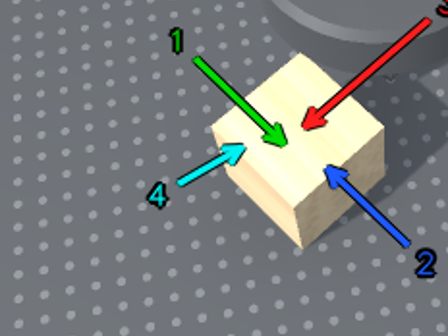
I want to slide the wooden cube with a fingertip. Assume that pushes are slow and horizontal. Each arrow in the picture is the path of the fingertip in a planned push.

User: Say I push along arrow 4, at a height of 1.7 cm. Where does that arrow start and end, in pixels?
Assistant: From [180, 182] to [241, 147]

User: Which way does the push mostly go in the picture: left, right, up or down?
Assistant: right

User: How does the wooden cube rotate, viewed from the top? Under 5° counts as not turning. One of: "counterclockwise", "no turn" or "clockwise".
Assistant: clockwise
